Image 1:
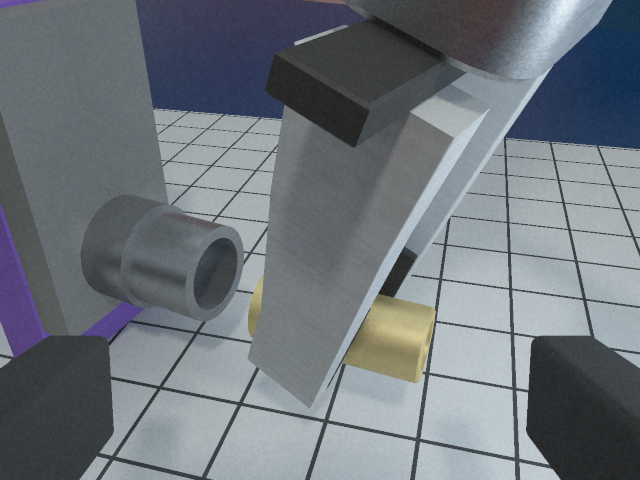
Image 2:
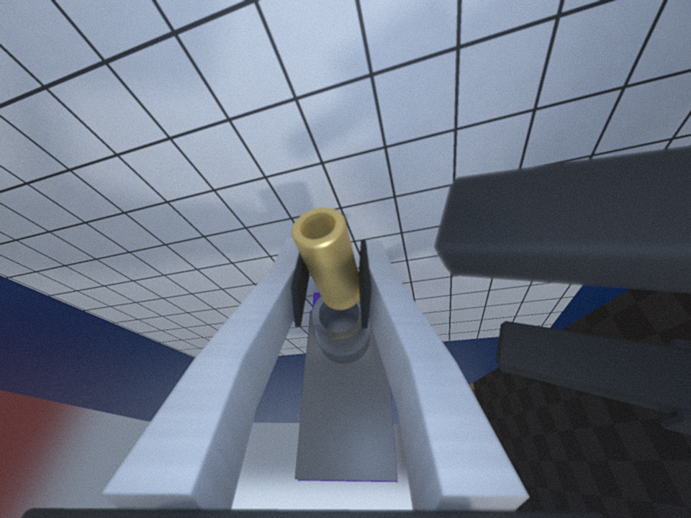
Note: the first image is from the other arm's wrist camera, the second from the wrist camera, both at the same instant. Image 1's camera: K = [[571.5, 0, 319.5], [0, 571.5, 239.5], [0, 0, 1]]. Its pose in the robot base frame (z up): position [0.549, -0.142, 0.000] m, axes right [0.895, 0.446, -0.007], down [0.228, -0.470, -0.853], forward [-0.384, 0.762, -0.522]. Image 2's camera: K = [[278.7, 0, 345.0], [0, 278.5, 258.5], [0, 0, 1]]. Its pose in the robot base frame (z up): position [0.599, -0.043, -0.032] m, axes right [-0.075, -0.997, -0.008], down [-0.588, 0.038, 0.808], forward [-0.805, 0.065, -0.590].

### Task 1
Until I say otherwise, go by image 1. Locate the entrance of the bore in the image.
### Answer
[216, 273]
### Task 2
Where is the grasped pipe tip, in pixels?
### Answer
[263, 304]
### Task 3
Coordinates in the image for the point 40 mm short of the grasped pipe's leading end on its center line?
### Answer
[397, 337]
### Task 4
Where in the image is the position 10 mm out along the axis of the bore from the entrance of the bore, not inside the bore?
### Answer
[244, 282]
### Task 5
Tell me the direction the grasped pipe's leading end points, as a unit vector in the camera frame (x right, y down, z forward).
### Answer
[-0.94, -0.20, 0.29]
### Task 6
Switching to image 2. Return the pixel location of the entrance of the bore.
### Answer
[339, 312]
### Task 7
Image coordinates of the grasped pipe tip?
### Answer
[342, 291]
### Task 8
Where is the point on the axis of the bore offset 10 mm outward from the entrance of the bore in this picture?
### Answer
[337, 304]
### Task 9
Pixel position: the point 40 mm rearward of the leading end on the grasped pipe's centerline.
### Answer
[323, 239]
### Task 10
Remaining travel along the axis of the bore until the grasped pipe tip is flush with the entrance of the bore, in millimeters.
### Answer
19 mm
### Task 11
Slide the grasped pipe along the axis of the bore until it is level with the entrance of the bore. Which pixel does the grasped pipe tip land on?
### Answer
[344, 307]
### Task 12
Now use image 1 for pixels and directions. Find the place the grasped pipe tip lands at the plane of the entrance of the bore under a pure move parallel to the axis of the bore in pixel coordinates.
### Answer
[211, 287]
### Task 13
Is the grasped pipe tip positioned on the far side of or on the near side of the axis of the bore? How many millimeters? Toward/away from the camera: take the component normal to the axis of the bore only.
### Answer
0 mm
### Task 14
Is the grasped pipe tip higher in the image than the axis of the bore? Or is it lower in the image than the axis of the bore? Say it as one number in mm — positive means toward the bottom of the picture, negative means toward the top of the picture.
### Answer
+4
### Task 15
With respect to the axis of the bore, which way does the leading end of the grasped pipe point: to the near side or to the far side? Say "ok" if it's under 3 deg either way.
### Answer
Near side
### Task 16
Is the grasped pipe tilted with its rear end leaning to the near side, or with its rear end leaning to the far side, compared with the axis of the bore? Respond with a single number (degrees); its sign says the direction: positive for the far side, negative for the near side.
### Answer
+5
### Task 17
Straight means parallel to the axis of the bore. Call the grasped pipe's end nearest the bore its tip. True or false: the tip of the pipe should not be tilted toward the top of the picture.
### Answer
False
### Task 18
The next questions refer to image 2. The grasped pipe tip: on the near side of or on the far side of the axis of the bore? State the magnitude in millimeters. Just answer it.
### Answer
Far side, 2 mm
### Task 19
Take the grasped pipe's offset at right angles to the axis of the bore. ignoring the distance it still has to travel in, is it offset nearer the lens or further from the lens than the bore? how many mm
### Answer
further from the lens, 2 mm
